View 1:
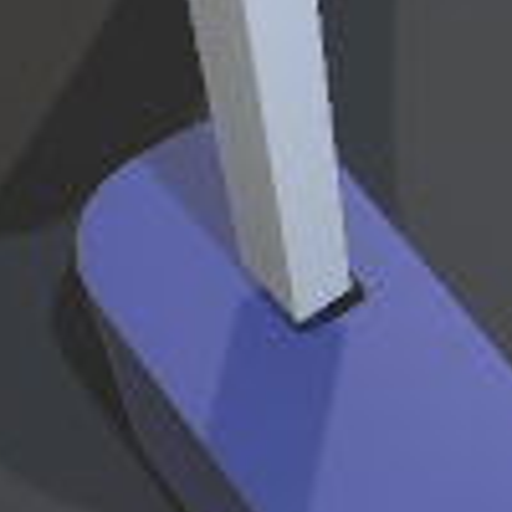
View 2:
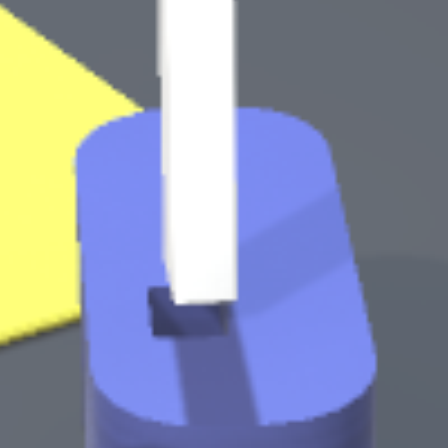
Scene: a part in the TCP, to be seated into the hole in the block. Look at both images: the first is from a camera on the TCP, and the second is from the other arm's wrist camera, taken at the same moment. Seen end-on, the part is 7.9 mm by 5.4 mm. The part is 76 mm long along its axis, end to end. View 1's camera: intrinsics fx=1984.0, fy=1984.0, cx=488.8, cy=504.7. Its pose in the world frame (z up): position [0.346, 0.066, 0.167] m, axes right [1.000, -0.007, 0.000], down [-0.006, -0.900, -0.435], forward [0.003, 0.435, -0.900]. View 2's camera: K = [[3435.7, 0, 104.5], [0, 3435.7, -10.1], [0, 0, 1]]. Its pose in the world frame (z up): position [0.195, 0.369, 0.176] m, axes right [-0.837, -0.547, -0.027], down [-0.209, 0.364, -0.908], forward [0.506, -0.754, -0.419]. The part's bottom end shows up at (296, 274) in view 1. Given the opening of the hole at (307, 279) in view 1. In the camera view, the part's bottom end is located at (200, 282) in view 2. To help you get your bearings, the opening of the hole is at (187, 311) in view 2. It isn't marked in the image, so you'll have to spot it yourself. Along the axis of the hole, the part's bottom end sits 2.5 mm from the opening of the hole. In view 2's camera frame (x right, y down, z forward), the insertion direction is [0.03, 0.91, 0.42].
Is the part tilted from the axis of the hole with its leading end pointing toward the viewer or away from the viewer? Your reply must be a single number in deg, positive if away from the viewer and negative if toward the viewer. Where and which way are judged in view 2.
0

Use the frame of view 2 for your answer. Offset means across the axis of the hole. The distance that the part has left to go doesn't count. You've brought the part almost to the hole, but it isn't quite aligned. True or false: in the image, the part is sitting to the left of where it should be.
False

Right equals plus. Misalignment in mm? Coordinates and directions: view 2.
1.2 mm

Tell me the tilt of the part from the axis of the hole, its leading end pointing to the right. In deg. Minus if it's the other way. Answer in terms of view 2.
0

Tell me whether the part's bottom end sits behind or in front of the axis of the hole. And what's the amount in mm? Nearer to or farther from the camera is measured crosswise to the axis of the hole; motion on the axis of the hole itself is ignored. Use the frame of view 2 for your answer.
Behind, 0.6 mm

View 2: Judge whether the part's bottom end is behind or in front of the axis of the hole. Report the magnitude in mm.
Behind, 0.6 mm
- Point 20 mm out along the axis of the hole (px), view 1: (284, 131)
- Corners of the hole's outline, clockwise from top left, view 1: (243, 261), (309, 222), (370, 297), (304, 337)
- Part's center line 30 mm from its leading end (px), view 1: (256, 33)
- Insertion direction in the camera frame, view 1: [0.00, 0.44, 0.90]
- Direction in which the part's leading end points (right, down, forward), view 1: [0.00, 0.44, 0.90]
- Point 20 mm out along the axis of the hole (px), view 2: (183, 101)
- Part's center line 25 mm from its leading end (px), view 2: (196, 16)
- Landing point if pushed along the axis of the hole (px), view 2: (201, 307)
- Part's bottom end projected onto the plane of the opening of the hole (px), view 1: (298, 291)
